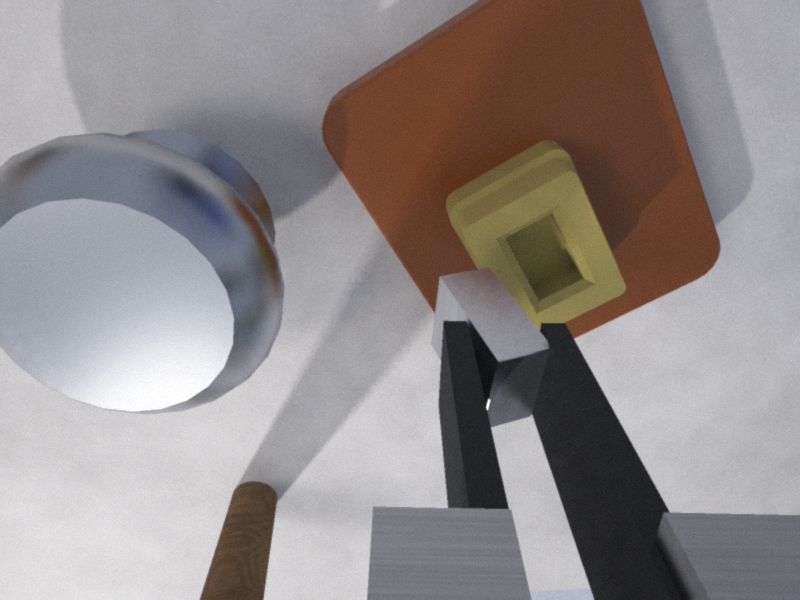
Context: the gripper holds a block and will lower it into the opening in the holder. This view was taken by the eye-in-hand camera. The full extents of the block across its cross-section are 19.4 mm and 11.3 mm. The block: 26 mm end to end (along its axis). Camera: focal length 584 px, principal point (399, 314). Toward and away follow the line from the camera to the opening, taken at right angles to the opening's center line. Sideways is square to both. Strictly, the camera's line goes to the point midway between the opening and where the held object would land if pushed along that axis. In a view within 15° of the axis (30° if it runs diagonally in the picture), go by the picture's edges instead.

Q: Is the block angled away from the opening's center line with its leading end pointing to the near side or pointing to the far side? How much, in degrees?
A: 18° to the near side

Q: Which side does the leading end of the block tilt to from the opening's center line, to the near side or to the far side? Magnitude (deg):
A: 18° to the near side

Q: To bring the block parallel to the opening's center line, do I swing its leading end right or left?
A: right

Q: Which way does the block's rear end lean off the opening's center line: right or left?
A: right

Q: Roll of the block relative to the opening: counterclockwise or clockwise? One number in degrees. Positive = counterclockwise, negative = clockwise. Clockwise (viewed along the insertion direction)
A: -32

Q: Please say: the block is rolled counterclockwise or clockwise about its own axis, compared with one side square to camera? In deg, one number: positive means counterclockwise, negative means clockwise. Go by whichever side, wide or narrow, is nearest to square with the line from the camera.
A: -32

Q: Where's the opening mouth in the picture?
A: (547, 262)

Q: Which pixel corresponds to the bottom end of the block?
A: (458, 306)

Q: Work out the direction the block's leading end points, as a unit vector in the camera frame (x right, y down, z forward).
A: [-0.35, -0.63, 0.69]

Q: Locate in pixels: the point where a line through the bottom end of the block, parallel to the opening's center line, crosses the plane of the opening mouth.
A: (449, 270)

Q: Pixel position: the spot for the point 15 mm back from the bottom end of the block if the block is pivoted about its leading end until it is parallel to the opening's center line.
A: (468, 344)
